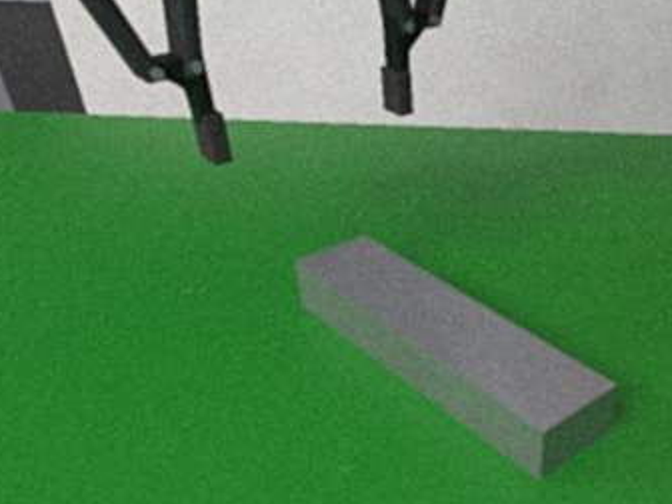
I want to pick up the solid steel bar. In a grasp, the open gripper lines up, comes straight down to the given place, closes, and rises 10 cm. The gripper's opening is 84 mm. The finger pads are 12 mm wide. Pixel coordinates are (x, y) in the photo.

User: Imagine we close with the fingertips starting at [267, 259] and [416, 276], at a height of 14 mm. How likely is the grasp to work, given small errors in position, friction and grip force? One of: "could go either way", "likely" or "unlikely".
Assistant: unlikely
